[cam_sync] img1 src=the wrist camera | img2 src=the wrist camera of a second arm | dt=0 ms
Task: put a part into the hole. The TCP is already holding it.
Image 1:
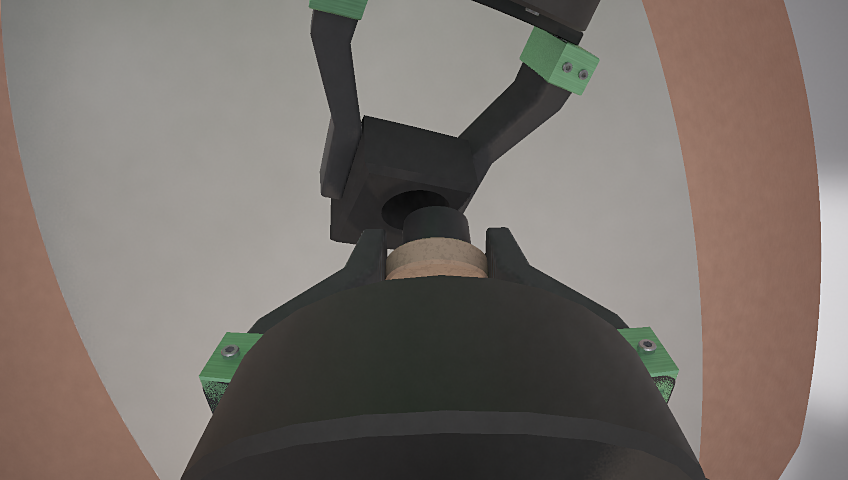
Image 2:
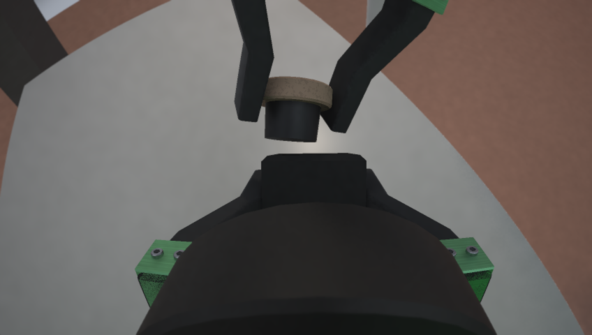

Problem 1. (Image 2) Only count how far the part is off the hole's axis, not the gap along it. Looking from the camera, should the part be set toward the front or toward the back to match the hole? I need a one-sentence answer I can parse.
It should be set toward the back.

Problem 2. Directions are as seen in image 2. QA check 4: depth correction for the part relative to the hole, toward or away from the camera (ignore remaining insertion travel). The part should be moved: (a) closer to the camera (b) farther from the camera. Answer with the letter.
b

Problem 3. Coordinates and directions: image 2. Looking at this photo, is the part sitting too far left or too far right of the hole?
It's sitting too far left.

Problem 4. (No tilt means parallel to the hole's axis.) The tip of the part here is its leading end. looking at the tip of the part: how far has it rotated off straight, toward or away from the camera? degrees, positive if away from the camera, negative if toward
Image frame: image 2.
-2°

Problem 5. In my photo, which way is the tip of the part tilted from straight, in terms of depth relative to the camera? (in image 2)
Toward the camera

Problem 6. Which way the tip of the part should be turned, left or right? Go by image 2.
It should be turned to the right.

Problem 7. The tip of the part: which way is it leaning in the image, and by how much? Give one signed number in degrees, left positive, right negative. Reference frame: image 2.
5°

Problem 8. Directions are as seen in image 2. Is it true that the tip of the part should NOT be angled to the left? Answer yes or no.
yes
